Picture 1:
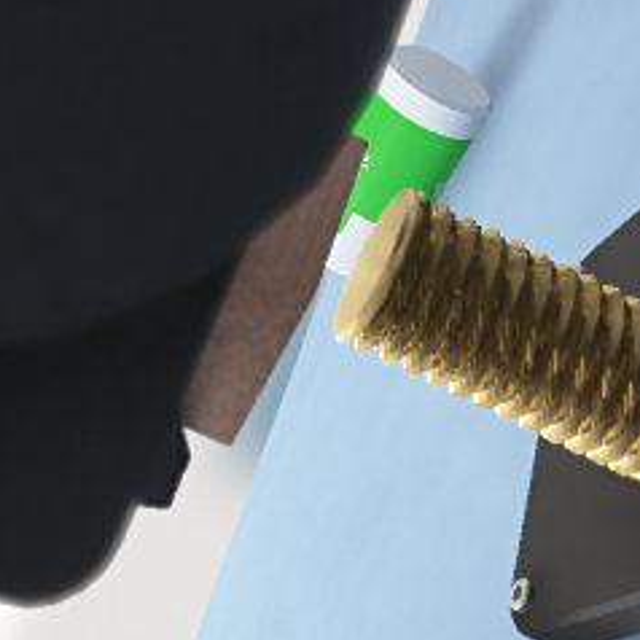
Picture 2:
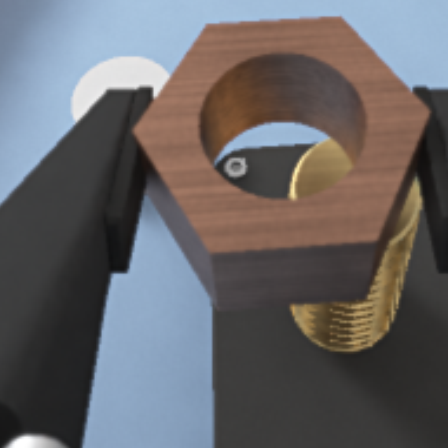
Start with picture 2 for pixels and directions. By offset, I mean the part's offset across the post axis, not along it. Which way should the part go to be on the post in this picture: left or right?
right
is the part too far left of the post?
yes
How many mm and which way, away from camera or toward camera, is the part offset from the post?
5.0 mm toward the camera.
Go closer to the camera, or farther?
Farther.
